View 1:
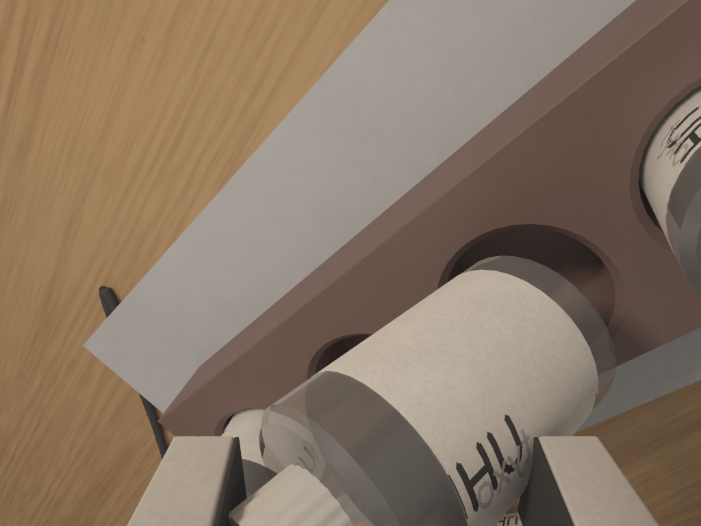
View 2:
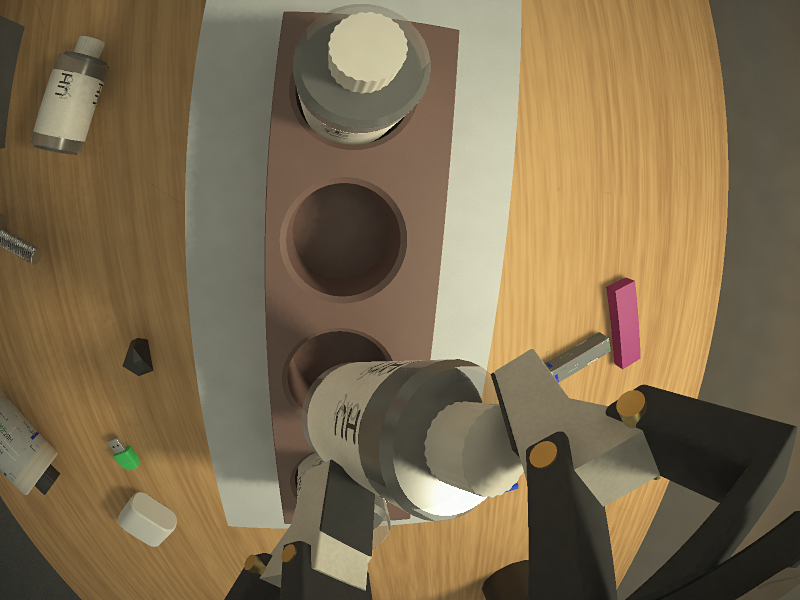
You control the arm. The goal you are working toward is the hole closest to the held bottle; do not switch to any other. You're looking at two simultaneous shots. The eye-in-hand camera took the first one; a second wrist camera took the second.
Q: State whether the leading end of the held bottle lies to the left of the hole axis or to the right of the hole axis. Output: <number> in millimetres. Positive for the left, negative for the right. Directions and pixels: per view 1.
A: -1.0

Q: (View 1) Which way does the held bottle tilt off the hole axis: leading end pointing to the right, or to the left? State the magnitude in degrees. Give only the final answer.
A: 31.5° right

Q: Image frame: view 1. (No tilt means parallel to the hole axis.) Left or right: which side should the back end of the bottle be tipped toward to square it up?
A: Right

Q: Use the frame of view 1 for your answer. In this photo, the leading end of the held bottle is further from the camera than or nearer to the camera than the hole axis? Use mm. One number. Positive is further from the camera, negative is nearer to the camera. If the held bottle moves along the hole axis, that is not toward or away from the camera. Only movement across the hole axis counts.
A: -5.1

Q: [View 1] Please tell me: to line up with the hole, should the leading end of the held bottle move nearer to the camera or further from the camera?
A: further
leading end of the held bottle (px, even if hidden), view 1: [531, 331]
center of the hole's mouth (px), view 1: [526, 305]
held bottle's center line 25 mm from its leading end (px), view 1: [459, 396]
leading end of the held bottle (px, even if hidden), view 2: [351, 415]
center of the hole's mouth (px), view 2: [339, 381]
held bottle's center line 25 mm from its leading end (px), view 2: [385, 425]
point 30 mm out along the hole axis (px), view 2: [344, 426]
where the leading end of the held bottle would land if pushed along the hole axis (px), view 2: [348, 390]
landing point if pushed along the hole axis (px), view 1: [530, 287]

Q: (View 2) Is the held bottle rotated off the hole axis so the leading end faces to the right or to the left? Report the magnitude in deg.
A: 21.5° left

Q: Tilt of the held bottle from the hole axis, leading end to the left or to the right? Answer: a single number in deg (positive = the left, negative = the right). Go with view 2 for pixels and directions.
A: +21.5

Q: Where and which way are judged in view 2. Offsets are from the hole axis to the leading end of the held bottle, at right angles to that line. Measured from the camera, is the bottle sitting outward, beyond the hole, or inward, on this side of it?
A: Outward

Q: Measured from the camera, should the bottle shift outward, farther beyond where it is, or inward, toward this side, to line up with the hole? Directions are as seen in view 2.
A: Inward
